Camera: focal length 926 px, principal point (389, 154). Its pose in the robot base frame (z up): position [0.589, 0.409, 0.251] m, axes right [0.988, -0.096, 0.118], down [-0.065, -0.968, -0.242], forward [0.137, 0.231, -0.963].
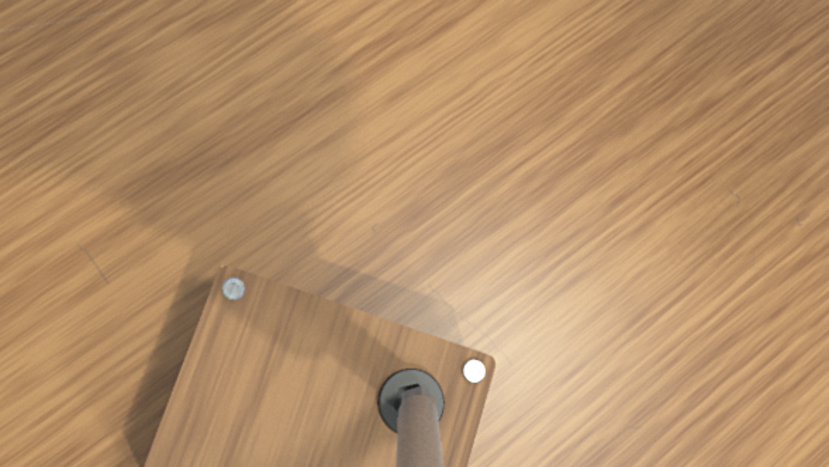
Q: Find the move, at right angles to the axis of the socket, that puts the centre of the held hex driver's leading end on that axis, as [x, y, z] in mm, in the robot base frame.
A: [-1.0, 0.4, 0.0]

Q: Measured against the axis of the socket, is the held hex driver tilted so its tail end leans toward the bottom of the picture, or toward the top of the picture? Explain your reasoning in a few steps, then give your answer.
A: Tip at (417, 403)
30 mm back along its center line: (418, 439)
If it were straight, that would be at (437, 406)
The difference has a component of 33.7 px toward the bottom of the picture
At about 4.61 px/mm, that's 33.7 / 4.61 = 7.3 mm
Its tail end leans asin(7.3 / 30) = 14° that way, so its tip points toward the top of the picture
=> Down

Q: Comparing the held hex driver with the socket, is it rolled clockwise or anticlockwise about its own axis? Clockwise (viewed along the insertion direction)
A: Anticlockwise

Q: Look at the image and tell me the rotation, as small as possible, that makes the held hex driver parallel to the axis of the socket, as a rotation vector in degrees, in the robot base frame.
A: [-13, 9, 0]

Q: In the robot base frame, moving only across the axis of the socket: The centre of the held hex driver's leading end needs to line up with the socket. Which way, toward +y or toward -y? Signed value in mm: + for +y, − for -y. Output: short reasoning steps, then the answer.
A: Move to the right ≈ -1.0 mm, along [1.00, -0.10, 0.00]
Move toward the bottom of the picture ≈ -0.3 mm, along [-0.10, -1.00, 0.00]
y: -1.0 × -0.1 + -0.3 × -1.0 = 0.4 mm
=> 0.4

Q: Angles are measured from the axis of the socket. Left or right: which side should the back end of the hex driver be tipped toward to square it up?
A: Right

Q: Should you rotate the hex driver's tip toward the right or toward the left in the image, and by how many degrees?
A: Toward the left, 8°

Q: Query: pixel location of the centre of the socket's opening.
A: (411, 402)

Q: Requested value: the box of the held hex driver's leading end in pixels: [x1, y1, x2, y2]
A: [402, 388, 432, 419]

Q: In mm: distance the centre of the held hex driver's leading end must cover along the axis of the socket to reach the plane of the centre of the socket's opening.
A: Can't tell exactly when looking along the axis: about 0 to 20 mm. A side view would settle it.

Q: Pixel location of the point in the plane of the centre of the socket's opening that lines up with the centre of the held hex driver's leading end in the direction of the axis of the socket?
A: (415, 403)
